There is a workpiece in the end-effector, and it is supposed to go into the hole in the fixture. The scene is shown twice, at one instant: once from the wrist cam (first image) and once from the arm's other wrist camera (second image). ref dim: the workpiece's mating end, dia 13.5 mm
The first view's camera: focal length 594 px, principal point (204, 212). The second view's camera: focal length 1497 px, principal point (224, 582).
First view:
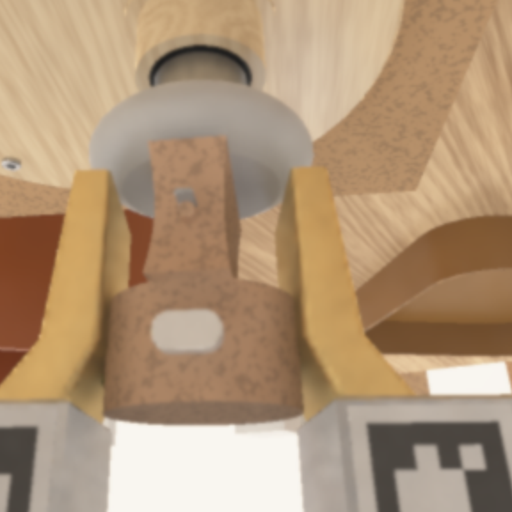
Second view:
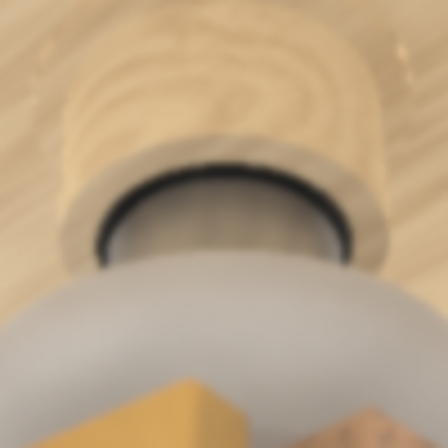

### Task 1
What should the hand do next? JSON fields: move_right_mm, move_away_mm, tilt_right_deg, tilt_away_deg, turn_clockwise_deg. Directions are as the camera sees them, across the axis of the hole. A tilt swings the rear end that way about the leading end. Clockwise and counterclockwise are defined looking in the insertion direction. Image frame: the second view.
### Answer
{"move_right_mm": 0.0, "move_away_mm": 0.0, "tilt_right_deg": 0, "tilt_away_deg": 0, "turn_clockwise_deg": 0}

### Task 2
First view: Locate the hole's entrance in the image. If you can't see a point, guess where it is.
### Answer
(200, 80)

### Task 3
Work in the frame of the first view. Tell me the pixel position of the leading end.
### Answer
(200, 80)

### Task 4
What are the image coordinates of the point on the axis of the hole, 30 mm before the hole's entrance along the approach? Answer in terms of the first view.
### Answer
(202, 272)

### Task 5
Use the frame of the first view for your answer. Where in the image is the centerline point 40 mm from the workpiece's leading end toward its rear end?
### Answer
(202, 354)

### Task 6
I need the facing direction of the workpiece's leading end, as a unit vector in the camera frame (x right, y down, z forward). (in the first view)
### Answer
[-0.01, -0.90, 0.43]

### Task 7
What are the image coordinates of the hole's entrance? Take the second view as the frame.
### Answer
(224, 250)

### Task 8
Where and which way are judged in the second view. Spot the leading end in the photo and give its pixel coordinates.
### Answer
(224, 252)

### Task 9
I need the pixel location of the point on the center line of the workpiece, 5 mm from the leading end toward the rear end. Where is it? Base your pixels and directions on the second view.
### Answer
(225, 323)

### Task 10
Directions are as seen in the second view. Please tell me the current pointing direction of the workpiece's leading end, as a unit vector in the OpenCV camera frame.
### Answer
[-0.01, -0.90, 0.43]

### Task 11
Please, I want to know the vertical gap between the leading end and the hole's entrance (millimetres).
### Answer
0.2 mm

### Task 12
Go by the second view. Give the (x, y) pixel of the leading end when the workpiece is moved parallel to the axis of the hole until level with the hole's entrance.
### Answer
(224, 250)

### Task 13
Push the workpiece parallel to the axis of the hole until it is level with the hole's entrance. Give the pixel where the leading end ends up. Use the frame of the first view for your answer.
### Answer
(200, 80)
